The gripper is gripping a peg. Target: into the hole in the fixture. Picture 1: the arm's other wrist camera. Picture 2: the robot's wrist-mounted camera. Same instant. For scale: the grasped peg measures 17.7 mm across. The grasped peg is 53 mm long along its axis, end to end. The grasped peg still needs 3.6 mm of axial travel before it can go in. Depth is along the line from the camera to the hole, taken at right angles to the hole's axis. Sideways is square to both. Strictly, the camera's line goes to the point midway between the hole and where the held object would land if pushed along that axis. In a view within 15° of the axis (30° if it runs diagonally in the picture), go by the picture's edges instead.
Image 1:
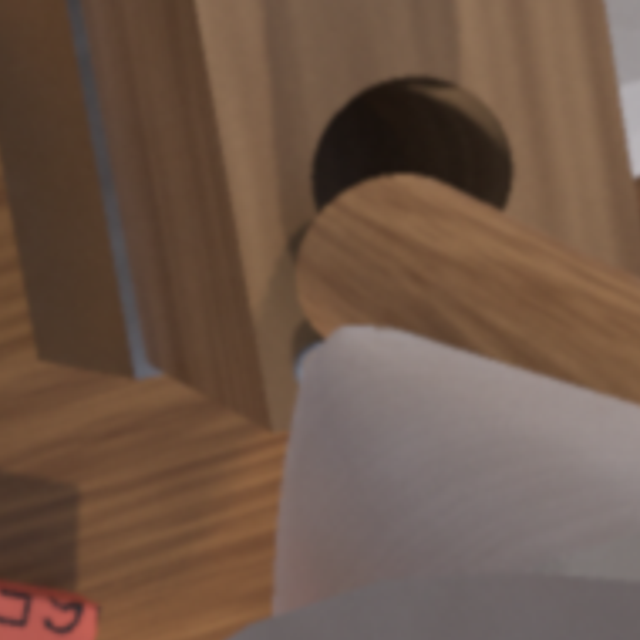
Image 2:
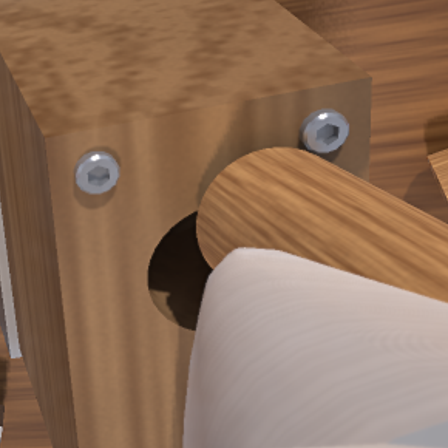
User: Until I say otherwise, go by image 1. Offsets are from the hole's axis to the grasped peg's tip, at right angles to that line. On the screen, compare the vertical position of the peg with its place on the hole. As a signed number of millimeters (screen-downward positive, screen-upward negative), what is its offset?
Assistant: +8.9 mm
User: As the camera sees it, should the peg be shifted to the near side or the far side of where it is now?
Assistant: the far side
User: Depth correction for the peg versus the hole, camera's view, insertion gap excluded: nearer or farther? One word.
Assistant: farther
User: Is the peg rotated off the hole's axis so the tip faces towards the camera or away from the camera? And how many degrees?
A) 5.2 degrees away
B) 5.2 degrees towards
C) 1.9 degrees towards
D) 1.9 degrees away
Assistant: C
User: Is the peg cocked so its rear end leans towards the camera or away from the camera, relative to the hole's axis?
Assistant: away
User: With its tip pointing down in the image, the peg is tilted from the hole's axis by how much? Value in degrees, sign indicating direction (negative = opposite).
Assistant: -11.5
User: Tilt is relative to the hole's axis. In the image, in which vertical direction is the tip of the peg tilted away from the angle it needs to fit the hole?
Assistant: Up
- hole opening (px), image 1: x=411, y=174
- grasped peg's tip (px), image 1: x=391, y=267
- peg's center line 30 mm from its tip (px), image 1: x=549, y=370
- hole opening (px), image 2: x=224, y=268
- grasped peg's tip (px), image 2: x=272, y=220
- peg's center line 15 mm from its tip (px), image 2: x=327, y=258
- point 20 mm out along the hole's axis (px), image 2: x=286, y=359
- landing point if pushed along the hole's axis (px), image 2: x=261, y=206
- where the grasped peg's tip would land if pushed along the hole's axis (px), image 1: x=377, y=265
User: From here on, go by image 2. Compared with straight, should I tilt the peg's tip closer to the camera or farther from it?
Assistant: Closer to the camera.
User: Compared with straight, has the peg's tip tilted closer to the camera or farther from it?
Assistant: Farther from the camera.
